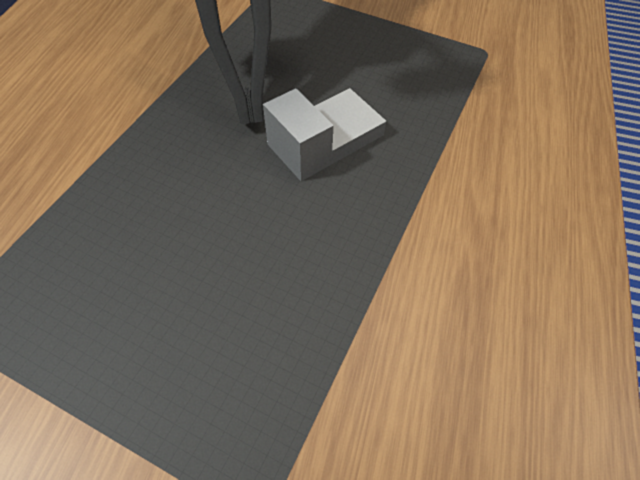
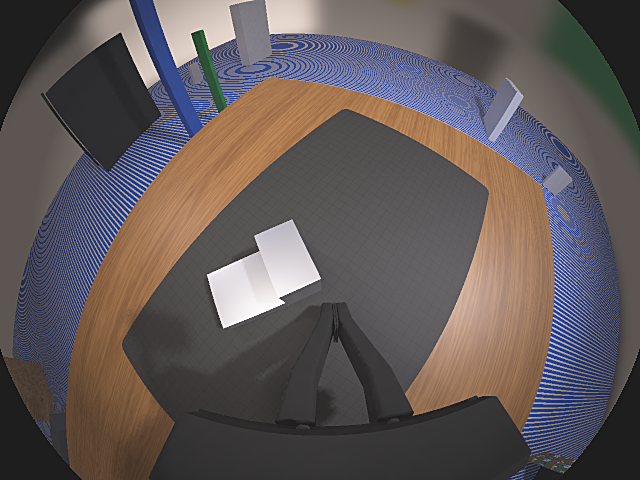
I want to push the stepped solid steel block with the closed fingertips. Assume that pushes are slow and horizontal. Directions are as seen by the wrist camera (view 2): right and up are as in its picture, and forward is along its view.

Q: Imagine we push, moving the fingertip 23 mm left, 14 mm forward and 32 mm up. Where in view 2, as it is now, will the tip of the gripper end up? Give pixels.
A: [306, 269]

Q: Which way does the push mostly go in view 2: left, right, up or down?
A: up

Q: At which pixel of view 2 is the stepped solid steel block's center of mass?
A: [270, 276]

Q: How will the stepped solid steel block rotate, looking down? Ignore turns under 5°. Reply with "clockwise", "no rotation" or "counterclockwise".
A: counterclockwise
